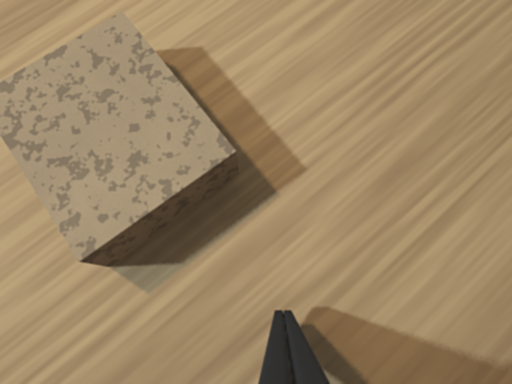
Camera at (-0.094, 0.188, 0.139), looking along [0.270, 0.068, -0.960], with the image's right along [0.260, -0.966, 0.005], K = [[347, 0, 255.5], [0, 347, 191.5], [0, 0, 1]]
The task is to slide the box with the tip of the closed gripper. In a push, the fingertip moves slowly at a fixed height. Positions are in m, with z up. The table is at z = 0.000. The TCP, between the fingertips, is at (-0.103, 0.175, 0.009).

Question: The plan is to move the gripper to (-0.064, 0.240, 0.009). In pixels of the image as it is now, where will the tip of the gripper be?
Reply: (144, 180)

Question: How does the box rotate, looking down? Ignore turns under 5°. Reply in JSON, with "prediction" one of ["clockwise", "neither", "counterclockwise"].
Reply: {"prediction": "neither"}
